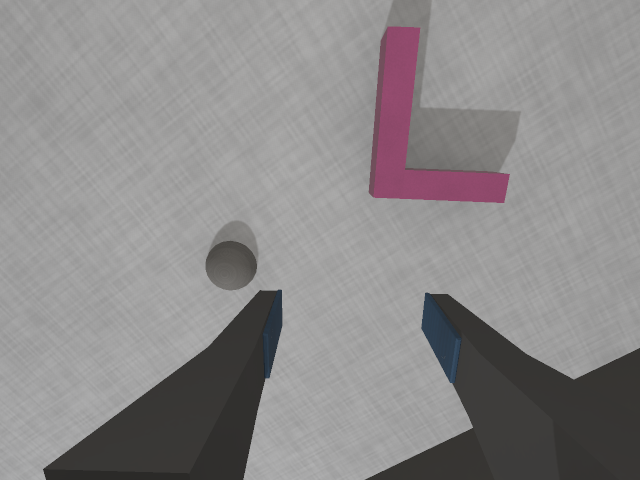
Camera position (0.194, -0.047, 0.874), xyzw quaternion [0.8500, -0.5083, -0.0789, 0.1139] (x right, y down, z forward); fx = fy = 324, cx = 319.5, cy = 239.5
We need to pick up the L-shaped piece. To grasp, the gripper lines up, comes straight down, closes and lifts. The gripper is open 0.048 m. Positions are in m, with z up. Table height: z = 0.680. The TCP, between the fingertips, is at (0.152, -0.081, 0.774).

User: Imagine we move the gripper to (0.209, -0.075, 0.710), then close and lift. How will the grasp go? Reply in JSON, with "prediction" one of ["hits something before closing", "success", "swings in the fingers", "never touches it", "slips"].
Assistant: {"prediction": "never touches it"}
